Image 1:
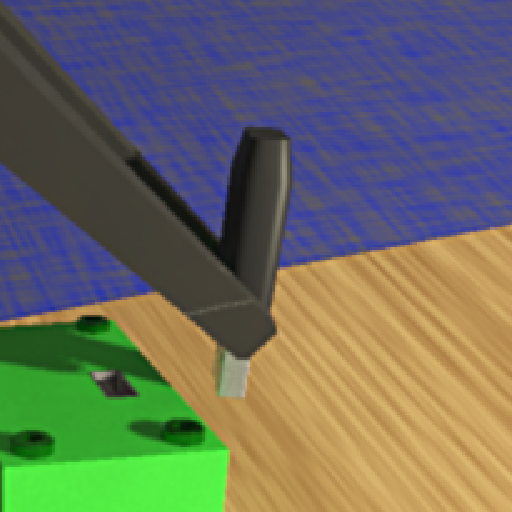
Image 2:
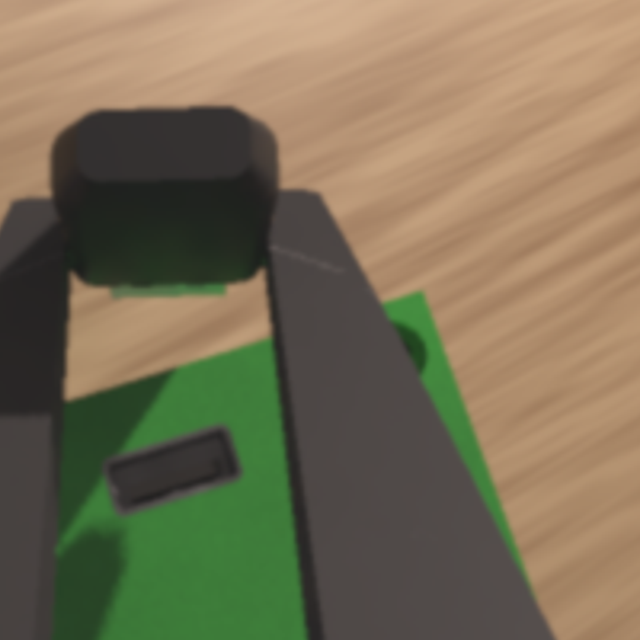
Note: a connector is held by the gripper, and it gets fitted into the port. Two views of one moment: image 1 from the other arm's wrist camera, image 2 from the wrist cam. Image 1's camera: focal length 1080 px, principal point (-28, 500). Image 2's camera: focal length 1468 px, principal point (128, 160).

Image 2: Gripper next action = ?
Swing the connector's rear end 3° toward the bottom of the picture, pivoting on its leading end. Roll it 16° anticlockwise, as seen from its rear end. Shift the connector 20 mm toward the bottom of the picture. Then push it straight in.
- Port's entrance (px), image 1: (113, 383)
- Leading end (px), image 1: (227, 385)
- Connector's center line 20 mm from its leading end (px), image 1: (245, 271)
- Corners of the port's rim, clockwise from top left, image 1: (91, 372), (117, 371), (137, 395), (109, 397)
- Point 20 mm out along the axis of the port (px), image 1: (119, 271)
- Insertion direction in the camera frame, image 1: [0.02, 0.89, 0.46]
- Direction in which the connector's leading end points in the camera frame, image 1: [-0.04, 0.89, 0.45]
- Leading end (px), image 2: (167, 276)
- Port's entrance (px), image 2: (172, 469)
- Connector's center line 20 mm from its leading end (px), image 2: (166, 222)
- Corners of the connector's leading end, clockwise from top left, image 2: (109, 256), (224, 253), (226, 296), (110, 299)
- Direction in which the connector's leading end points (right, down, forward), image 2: [0.03, 0.32, 0.95]
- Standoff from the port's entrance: 0 mm
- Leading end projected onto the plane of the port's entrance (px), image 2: (167, 277)
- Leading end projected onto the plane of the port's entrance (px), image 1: (227, 387)
